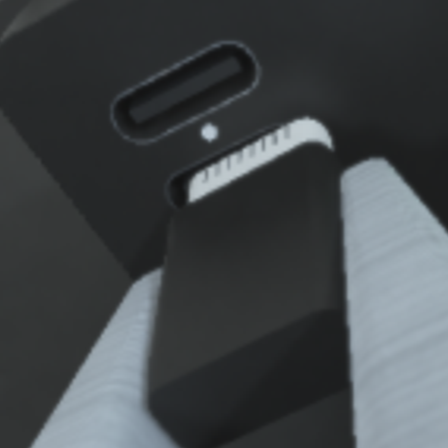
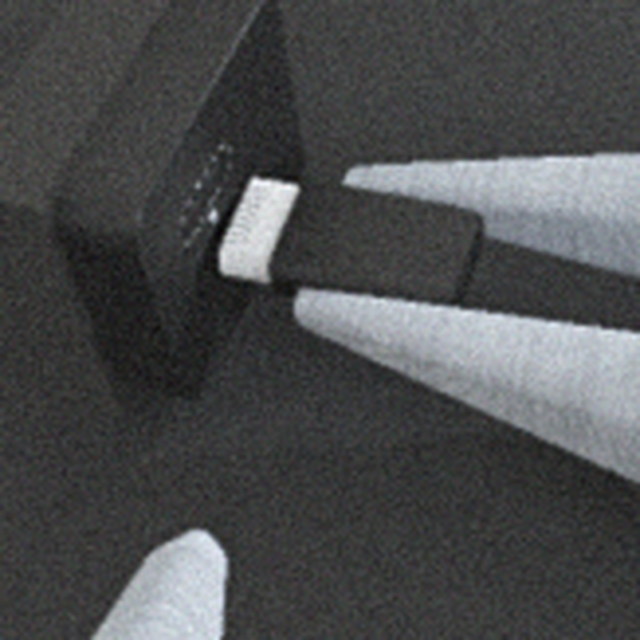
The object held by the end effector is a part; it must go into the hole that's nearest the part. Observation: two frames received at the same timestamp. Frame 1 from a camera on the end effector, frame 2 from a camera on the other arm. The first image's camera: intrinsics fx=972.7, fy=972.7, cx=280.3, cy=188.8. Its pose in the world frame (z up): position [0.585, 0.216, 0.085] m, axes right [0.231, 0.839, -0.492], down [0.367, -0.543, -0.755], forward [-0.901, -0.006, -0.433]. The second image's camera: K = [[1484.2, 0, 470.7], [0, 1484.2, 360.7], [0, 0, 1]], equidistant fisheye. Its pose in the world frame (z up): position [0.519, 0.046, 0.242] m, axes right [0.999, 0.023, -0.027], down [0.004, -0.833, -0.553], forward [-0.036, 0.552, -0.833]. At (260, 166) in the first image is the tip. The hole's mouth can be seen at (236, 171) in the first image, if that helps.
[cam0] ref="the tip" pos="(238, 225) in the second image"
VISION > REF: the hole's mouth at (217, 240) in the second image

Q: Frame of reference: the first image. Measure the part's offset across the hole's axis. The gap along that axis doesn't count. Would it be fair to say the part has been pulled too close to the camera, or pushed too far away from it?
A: pulled

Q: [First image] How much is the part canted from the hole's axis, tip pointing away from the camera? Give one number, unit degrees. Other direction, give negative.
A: 2

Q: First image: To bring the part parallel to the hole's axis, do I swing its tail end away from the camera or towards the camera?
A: Away
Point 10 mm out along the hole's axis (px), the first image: (231, 210)
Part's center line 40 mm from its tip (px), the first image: (260, 358)
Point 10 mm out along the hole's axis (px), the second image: (267, 252)
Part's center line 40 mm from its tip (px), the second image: (448, 266)
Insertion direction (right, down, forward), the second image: [-0.95, -0.24, 0.19]
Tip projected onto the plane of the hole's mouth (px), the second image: (226, 222)
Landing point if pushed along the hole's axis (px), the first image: (260, 157)

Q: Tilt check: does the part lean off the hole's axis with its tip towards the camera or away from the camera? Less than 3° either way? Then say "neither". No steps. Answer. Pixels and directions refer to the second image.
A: neither

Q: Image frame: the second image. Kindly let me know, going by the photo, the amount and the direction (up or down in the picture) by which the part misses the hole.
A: Up, 3.5 mm
